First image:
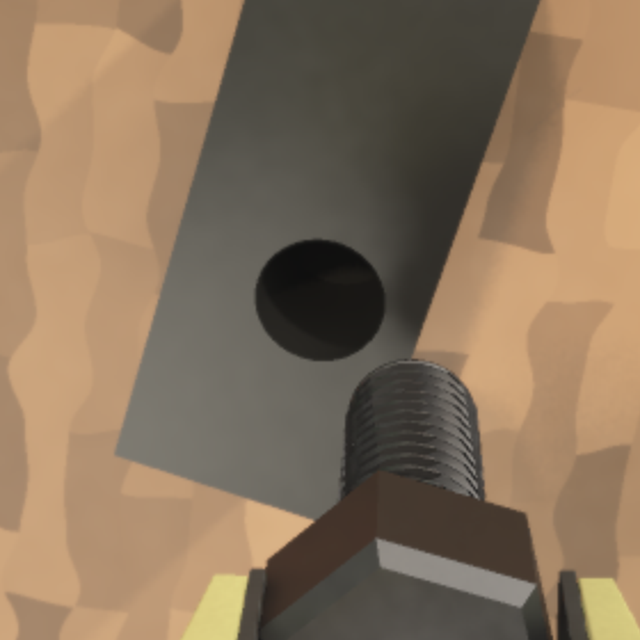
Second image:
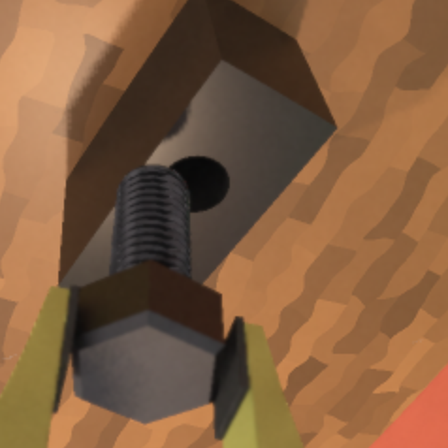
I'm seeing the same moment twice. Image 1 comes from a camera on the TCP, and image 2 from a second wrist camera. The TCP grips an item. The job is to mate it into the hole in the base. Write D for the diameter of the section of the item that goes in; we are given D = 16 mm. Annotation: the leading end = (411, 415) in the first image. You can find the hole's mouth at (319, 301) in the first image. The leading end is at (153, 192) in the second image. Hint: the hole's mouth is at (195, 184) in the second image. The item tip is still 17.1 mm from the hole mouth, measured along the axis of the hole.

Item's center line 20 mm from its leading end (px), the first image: (411, 499)
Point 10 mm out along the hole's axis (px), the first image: (309, 331)
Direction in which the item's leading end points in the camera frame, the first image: [0.03, -0.33, 0.94]
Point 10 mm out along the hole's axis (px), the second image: (198, 209)
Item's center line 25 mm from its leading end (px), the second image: (150, 268)
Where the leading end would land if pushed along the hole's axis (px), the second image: (150, 150)
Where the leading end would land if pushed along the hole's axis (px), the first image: (420, 356)
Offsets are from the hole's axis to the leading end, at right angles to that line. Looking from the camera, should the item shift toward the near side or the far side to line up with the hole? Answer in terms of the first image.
Near side
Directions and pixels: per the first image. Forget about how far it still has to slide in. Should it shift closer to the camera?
Yes
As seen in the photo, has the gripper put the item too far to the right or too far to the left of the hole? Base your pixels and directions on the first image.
It has put it too far to the right.
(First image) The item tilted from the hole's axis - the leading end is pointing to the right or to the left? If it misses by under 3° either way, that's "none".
Left
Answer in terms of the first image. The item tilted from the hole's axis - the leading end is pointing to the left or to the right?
Left
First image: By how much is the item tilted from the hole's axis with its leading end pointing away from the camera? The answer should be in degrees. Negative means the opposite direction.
1.0
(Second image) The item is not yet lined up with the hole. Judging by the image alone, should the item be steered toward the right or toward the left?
Toward the right
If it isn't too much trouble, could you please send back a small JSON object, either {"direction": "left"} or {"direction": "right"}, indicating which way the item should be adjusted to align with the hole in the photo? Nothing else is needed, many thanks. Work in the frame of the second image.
{"direction": "right"}
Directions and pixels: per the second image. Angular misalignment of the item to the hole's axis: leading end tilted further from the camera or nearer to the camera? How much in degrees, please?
1.2° further
